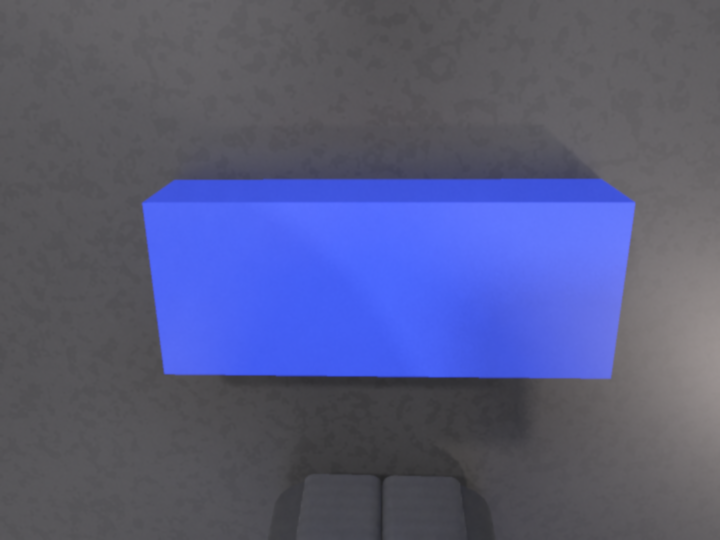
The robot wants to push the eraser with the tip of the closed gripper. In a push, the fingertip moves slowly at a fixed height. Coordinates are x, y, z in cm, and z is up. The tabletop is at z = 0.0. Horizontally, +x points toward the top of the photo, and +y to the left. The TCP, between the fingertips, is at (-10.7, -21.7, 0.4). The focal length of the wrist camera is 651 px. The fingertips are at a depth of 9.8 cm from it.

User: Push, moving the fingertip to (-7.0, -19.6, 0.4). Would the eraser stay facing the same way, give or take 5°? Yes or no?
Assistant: No

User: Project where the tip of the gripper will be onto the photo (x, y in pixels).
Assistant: (220, 296)

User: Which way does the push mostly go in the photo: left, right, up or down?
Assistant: up
